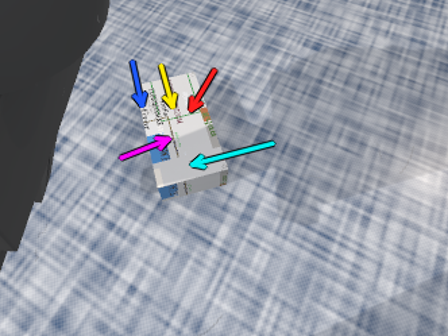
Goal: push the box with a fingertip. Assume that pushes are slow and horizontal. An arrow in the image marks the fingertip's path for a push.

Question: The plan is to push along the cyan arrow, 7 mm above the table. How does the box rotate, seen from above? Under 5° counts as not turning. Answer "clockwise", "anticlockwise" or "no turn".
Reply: clockwise
